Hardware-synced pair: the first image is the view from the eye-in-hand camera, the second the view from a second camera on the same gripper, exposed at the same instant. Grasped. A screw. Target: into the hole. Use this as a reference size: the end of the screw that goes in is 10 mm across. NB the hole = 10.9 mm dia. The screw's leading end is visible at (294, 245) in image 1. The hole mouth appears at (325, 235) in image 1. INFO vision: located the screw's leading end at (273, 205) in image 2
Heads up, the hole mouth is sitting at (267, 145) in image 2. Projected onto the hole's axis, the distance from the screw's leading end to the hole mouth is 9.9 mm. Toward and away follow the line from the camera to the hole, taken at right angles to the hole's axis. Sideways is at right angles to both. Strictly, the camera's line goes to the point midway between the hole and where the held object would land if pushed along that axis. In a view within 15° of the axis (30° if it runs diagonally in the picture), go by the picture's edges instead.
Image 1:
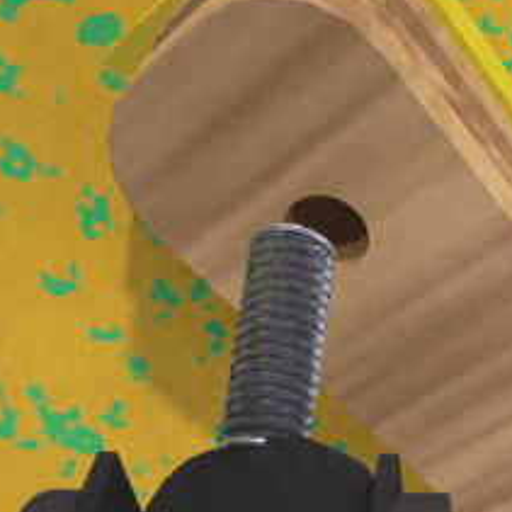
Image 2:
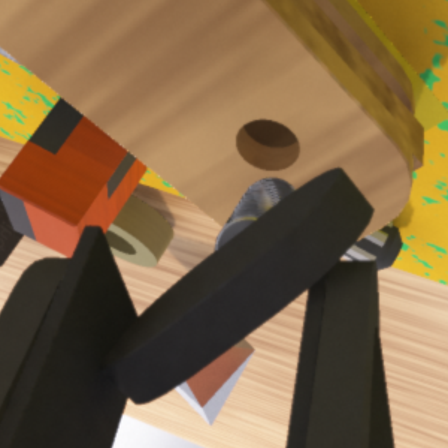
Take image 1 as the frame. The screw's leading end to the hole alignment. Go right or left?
right

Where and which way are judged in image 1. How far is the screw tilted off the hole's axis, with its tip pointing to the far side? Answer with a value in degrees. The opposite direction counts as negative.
-28

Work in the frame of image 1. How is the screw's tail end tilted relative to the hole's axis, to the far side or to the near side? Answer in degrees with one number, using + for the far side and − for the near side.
28

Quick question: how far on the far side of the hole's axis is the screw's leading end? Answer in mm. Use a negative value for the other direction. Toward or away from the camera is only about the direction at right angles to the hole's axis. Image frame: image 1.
-4

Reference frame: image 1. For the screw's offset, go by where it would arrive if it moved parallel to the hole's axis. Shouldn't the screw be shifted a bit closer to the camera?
No
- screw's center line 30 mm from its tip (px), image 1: (257, 493)
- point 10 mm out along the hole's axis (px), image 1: (314, 280)
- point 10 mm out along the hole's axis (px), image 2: (259, 184)
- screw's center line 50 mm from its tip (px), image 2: (218, 319)
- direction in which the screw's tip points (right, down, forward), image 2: [-0.06, -0.35, 0.94]
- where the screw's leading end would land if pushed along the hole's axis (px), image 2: (281, 167)
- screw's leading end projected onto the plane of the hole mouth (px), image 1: (307, 201)

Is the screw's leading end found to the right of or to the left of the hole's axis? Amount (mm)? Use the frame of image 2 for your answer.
right, 3 mm

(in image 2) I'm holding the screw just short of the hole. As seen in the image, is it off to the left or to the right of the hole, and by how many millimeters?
To the right, 3 mm
